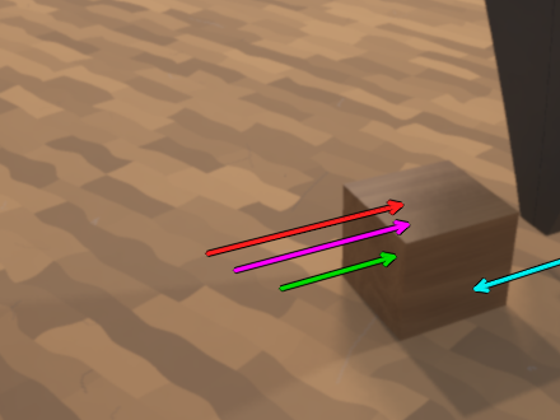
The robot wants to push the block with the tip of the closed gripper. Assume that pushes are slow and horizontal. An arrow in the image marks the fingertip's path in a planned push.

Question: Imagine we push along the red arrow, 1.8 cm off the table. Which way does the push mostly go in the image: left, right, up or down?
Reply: right

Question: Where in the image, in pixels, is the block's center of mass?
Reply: (425, 245)

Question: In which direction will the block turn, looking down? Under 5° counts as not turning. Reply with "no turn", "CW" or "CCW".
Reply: CW
